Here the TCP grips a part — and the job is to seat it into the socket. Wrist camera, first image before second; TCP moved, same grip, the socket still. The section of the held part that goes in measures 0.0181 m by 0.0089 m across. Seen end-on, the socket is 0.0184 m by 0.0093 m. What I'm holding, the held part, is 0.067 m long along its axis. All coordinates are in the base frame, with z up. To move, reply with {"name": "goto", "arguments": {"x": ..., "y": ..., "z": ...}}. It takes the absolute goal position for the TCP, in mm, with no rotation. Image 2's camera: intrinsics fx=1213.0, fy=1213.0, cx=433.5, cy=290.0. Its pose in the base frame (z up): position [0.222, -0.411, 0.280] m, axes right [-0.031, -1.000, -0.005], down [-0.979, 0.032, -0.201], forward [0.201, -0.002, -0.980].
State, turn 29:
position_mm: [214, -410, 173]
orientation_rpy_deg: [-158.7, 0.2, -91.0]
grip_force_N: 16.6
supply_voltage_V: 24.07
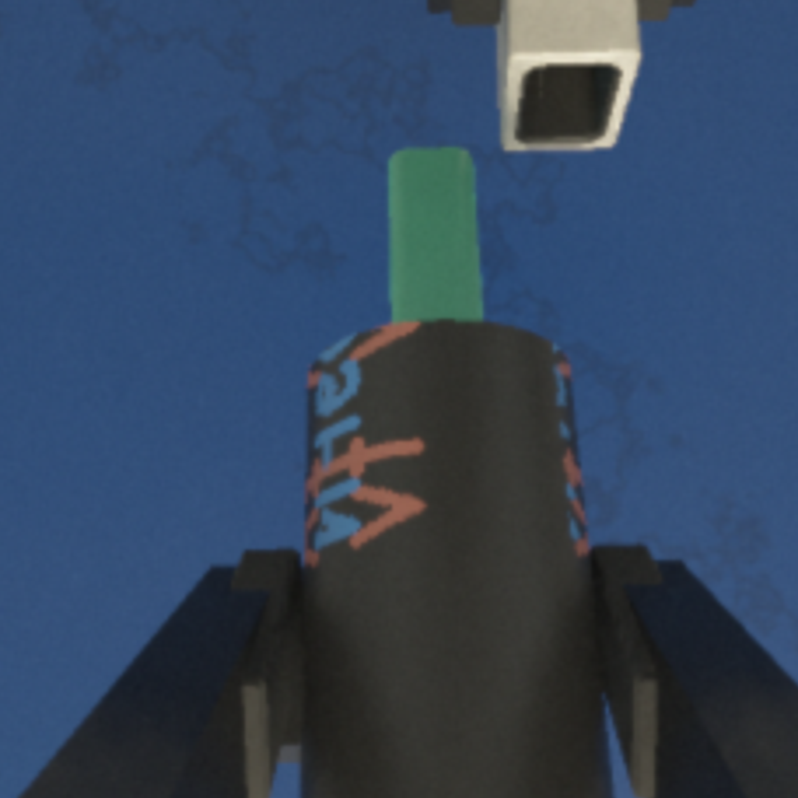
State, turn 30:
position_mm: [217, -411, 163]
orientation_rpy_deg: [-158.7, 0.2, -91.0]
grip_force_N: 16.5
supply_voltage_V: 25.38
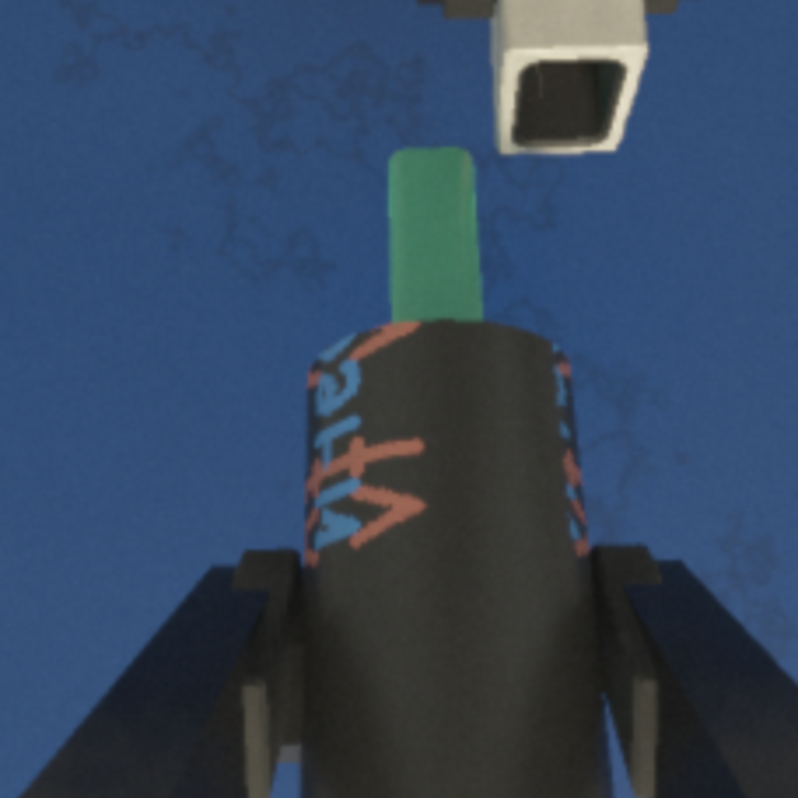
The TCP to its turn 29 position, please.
{"name": "goto", "arguments": {"x": 214, "y": -410, "z": 173}}
